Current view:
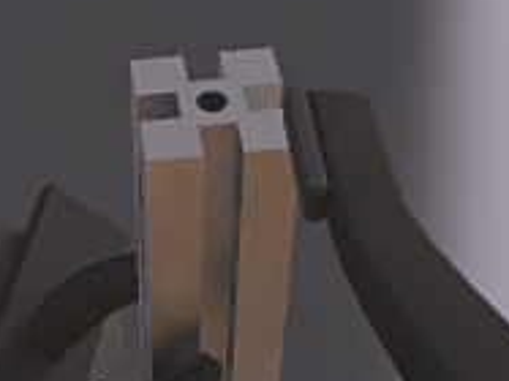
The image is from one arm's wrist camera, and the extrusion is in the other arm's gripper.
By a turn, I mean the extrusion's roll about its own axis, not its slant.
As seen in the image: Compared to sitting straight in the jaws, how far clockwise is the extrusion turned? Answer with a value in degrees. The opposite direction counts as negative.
-18.4
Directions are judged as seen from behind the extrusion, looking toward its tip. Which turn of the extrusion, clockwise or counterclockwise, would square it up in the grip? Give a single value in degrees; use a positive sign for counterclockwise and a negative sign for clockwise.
18.4
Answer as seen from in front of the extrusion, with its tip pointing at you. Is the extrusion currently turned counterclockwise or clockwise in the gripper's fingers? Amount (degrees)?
18.4 deg counterclockwise
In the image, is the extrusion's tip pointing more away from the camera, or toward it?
toward
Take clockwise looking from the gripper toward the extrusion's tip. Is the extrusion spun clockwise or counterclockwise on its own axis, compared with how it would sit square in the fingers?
clockwise
